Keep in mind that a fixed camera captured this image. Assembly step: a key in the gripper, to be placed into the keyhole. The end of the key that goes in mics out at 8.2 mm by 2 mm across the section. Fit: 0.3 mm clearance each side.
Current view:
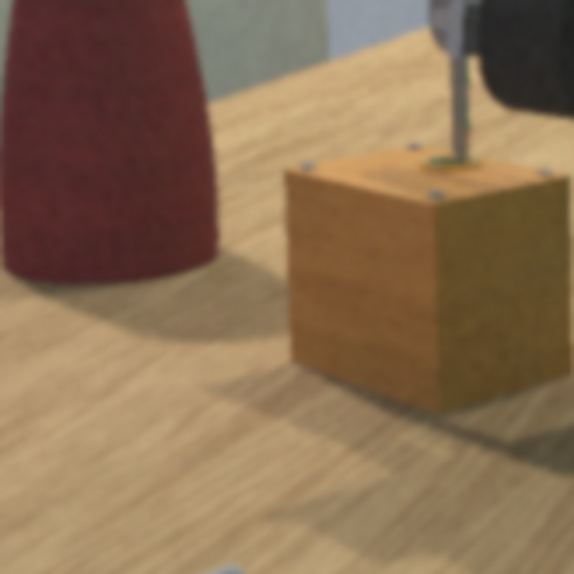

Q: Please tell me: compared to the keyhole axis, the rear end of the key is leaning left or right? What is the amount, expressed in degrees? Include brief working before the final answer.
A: Tip at (462, 160)
30 mm back along its center line: (460, 63)
If it were straight, that would be at (460, 64)
The difference has a component of 0.0 px right
At about 3.24 px/mm, that's 0.0 / 3.24 = 0.0 mm
Its rear end leans asin(0.0 / 30) = 0° that way
Final answer: 0 degrees
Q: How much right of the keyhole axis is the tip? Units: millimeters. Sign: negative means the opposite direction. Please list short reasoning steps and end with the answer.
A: Tip at (462, 160), keyhole at (450, 160)
Gap along the axis ≈ 0.3 mm
Pushed straight in, it lands at (462, 161)
Its miss has a component of 12.9 px right
Scale that way ≈ 3.22 px/mm
Offset = 12.9 / 3.22 = 4.0 mm
Final answer: +4.0
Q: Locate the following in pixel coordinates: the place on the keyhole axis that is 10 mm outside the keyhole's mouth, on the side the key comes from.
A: (449, 129)
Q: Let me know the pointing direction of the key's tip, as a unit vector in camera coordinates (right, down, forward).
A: [0.03, 1.00, 0.03]
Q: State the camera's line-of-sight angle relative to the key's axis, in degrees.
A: 85
